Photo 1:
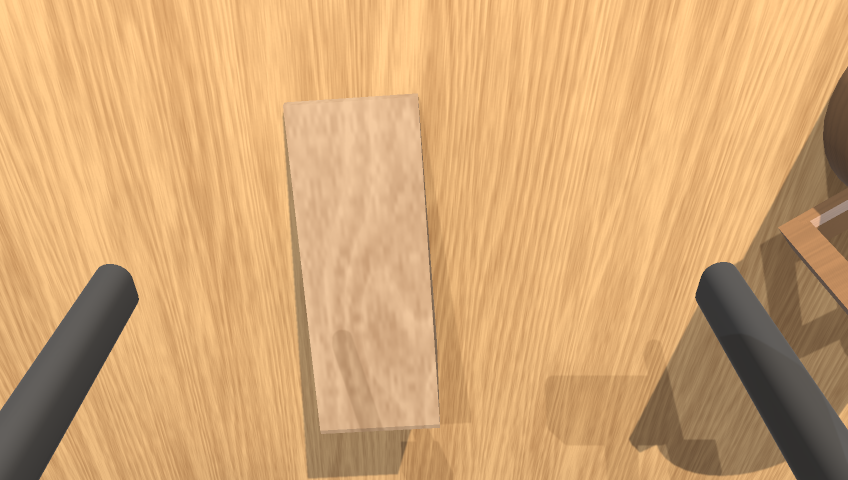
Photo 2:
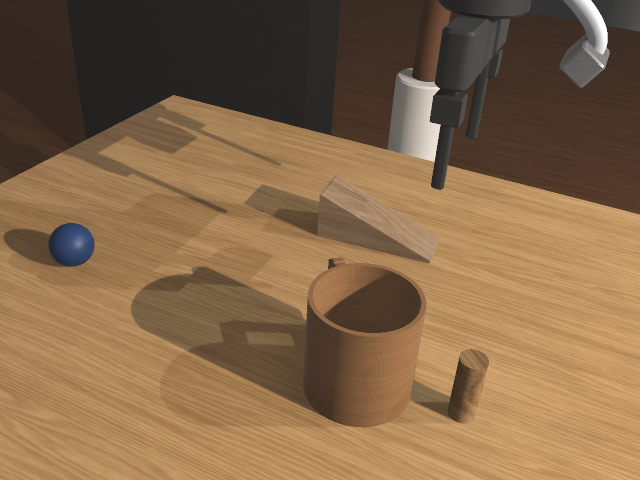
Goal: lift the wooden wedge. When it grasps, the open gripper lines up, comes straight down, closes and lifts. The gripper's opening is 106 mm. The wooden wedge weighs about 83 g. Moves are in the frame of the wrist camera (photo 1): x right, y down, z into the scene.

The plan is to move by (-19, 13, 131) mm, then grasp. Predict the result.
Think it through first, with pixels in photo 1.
Open fingertips: (239, 291) and (506, 290)
Their height above the table: 11 mm
Way in: clear.
The fingers overlap it by 24 mm from their tips.
Width at the pads: 46 mm
Once gripped, the pads press on it head-on.
Weight: about 83 g
Center of mass: (373, 296), 1 mm horizontally from the middle of where it's gripped
The pads can hold that.
Answer: It's held firmly, and lifts cleanly.
